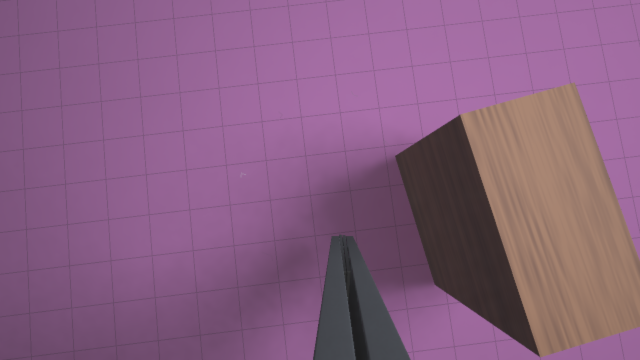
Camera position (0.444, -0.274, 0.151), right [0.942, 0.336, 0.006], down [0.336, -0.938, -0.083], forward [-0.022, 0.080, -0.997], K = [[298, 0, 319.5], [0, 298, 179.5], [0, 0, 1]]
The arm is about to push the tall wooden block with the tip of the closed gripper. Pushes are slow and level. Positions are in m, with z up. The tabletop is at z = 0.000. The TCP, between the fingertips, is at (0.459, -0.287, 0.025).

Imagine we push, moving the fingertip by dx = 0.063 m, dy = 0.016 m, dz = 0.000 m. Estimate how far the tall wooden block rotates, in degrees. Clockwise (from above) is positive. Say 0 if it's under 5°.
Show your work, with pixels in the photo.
The push goes from (341, 248) to (496, 261).
In the photo, it goes mostly right.
The center of mass is at (485, 211). Projected to the push's height, it's at (471, 211).
The push's line passes below the center of mass.
Pushing right, below the center of mass, turns it counterclockwise.
Answer: -35

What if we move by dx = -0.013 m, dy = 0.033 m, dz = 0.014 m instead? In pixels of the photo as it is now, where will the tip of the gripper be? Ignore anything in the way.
(341, 157)

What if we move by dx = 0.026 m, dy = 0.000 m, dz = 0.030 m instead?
(427, 290)

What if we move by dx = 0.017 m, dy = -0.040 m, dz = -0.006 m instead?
(346, 349)

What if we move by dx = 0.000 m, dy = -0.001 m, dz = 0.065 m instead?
(364, 302)

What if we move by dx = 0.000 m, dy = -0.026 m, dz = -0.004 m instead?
(320, 305)

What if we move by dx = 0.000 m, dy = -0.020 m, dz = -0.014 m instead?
(324, 286)
